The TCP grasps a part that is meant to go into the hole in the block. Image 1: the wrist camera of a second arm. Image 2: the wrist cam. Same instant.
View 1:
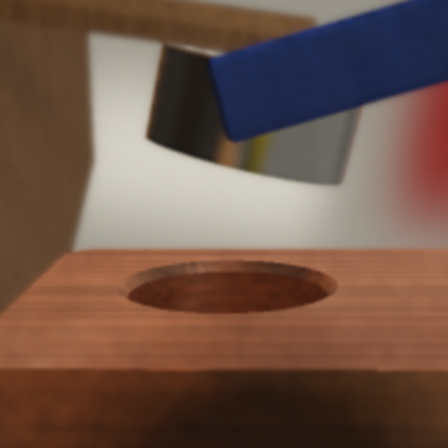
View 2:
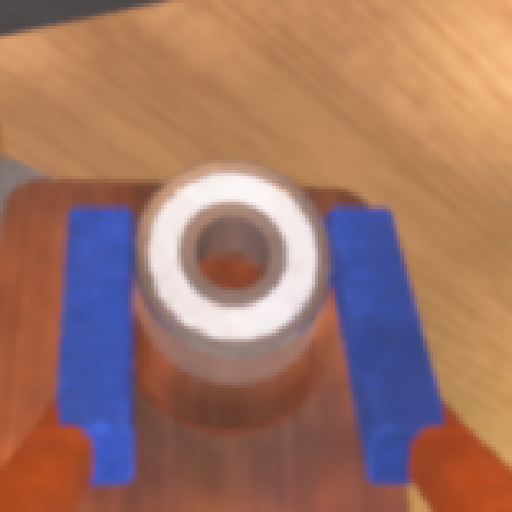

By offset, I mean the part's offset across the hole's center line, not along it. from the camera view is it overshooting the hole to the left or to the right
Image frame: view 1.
to the right

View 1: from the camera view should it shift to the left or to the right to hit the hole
to the left

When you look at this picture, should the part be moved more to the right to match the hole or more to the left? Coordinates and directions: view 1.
left

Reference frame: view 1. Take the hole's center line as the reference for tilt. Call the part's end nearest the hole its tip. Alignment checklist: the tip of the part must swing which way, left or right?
right
